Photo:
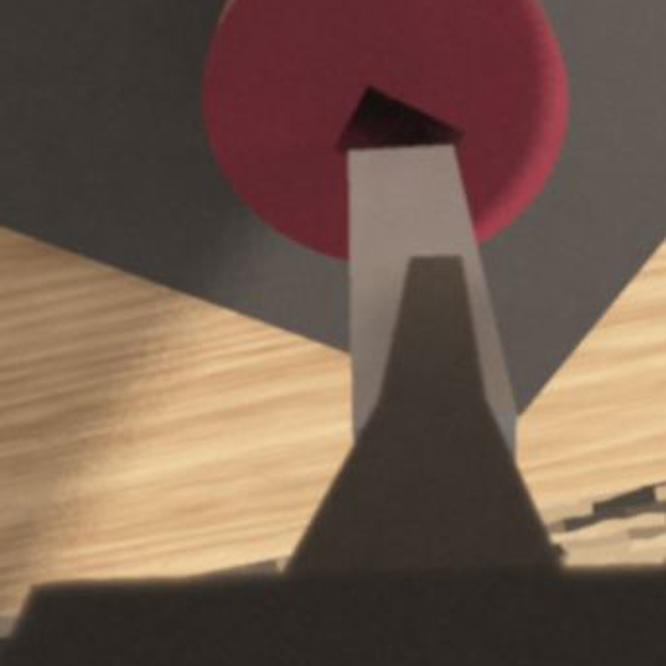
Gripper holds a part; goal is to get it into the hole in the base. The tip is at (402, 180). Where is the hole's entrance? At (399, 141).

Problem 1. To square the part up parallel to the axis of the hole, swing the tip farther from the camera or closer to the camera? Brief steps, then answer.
Tip at (402, 180)
10 mm back along its center line: (406, 212)
If it were straight, that would be at (403, 216)
The difference has a component of 4.2 px closer to the camera
At about 6.16 px/mm, that's 4.2 / 6.16 = 0.7 mm
Its rear end leans asin(0.7 / 10) = 4° that way, so its tip points farther from the camera
Final answer: closer

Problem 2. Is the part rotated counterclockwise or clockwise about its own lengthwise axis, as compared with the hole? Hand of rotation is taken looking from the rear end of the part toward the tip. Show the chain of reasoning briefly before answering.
Across its tip, its midline runs from (351, 183) to (453, 176)
Matched to the hole, that would run from (356, 159) to (447, 200)
So it's rolled about 30° counterclockwise
Final answer: counterclockwise

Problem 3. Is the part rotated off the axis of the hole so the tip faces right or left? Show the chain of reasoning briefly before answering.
Tip at (402, 180)
10 mm back along its center line: (406, 212)
If it were straight, that would be at (403, 216)
The difference has a component of 2.9 px right
At about 7.29 px/mm, that's 2.9 / 7.29 = 0.4 mm
Its rear end leans asin(0.4 / 10) = 2° that way, so its tip points left
Final answer: left

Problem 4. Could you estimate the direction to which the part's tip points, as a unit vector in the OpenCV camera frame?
[-0.11, -0.55, 0.83]

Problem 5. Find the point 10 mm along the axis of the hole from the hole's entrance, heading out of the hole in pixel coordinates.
(400, 173)

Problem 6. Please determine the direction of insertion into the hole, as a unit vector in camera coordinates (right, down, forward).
[-0.07, -0.60, 0.80]

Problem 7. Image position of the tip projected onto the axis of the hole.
(400, 178)

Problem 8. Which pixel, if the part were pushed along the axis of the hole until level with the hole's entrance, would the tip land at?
(401, 142)
